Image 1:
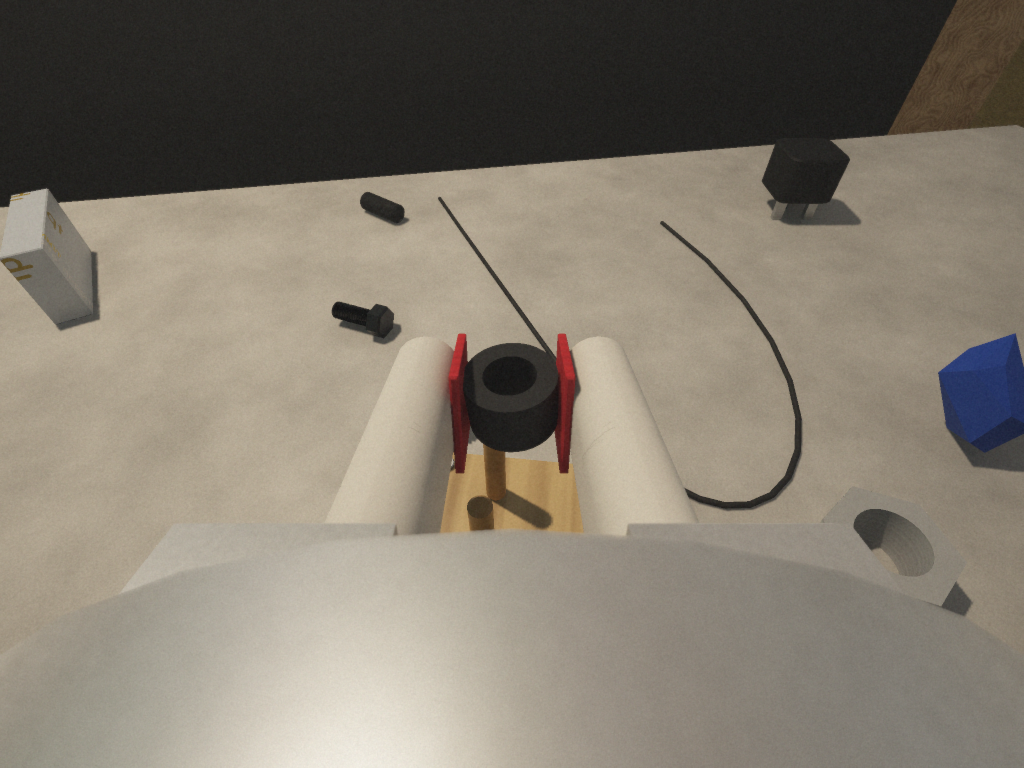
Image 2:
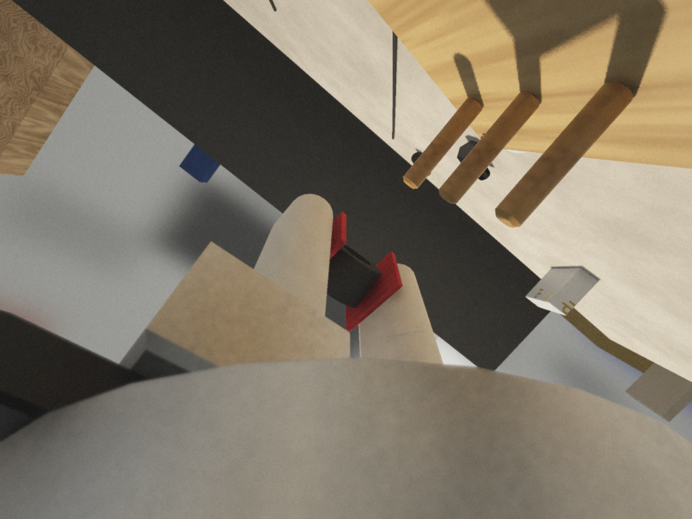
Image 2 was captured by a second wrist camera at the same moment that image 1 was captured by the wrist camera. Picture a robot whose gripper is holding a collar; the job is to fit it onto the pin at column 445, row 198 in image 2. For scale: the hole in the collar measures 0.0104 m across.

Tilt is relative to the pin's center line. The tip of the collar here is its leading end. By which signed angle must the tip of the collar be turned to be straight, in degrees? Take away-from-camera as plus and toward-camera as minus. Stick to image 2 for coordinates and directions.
+2°
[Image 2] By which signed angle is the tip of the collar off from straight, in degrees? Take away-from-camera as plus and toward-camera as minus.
-2°
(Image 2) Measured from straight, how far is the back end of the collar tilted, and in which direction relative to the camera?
2°, away from the camera
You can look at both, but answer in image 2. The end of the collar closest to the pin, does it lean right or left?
It leans left.
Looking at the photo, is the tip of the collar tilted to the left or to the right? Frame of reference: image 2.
To the left.
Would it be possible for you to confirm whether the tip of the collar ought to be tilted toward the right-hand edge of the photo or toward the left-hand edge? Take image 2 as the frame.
It ought to be tilted toward the right-hand edge.
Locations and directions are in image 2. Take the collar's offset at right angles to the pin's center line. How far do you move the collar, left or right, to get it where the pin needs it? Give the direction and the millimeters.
9.2 mm right
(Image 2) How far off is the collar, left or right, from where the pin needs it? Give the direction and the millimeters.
9.2 mm left
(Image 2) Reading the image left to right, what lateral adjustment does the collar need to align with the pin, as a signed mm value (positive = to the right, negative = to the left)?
+9.2 mm
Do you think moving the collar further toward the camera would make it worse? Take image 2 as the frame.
No
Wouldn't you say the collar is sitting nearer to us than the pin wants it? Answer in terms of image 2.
No
